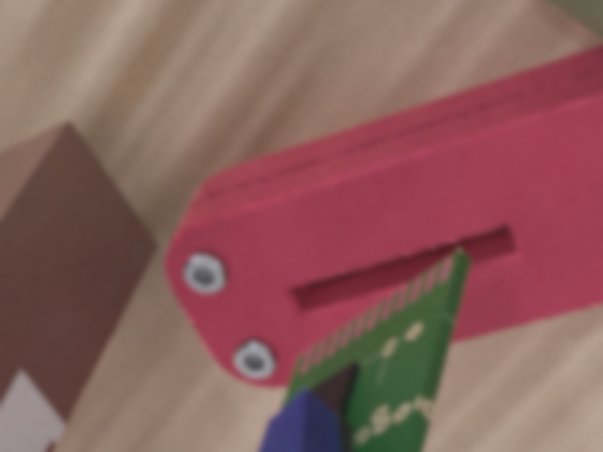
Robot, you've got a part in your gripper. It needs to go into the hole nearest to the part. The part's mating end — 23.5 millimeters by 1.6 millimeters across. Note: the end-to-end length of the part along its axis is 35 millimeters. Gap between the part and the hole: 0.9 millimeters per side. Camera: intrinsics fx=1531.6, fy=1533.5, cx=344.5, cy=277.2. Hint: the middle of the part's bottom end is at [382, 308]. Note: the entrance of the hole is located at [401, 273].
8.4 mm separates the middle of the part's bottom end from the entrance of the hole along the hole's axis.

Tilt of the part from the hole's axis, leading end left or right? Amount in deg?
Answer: Right, 1°

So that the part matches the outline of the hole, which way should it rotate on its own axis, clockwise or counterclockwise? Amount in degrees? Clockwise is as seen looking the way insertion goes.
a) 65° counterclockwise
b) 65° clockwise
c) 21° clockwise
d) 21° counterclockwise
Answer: c

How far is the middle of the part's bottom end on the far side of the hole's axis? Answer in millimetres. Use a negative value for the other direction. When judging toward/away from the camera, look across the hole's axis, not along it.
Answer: -1.2

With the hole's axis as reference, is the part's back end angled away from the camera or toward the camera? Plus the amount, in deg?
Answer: Away, 6°

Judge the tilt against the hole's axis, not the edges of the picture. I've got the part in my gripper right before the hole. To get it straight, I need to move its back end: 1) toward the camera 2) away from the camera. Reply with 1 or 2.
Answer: 1

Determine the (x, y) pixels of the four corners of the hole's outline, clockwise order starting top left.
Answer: [288, 292], [507, 228], [519, 254], [301, 316]

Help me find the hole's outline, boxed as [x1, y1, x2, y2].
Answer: [288, 228, 519, 316]

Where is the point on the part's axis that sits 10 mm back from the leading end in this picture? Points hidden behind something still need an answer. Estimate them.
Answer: [361, 376]

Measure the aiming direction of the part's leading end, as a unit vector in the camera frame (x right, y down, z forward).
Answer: [0.22, -0.63, 0.75]

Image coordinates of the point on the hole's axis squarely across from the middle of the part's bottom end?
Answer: [388, 320]

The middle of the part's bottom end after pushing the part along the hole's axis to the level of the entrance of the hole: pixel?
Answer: [395, 262]

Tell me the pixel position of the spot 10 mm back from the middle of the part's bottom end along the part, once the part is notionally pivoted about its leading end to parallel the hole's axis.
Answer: [365, 369]
